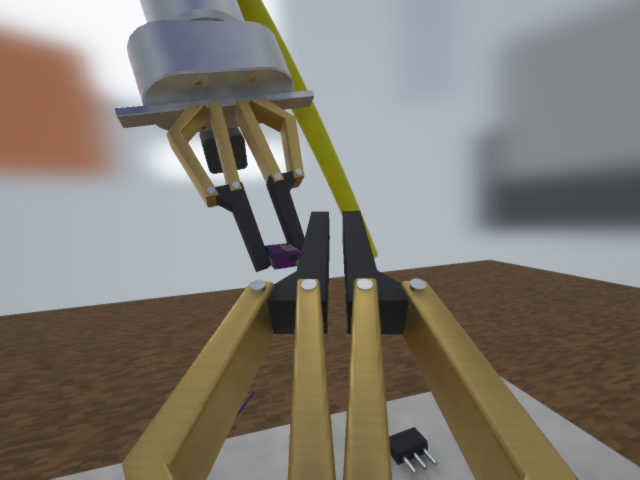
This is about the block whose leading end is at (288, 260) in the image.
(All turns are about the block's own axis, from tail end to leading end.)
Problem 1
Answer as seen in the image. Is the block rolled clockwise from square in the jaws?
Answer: yes
